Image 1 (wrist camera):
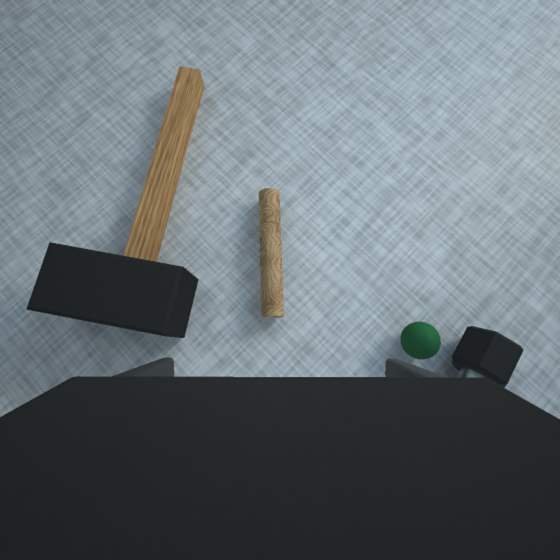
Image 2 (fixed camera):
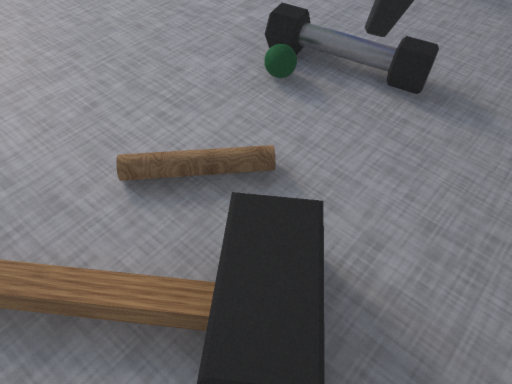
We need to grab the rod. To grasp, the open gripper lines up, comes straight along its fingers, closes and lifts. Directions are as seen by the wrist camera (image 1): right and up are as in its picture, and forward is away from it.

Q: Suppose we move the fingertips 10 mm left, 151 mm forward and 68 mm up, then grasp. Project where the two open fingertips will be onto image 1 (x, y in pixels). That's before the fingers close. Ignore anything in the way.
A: [214, 254] and [323, 254]

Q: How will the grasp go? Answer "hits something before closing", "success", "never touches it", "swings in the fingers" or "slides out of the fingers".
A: success

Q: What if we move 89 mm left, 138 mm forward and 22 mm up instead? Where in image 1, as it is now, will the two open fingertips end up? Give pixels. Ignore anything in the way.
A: [125, 302] and [239, 303]

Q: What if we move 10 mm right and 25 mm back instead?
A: [179, 384] and [430, 385]

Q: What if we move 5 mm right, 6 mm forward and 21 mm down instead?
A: [188, 406] and [392, 407]

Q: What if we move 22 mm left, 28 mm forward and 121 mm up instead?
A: [152, 145] and [331, 146]

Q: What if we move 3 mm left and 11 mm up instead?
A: [169, 345] and [380, 346]

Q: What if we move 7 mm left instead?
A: [160, 368] and [371, 368]

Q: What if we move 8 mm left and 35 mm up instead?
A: [158, 296] and [369, 297]

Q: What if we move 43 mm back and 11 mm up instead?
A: [135, 370] and [423, 371]
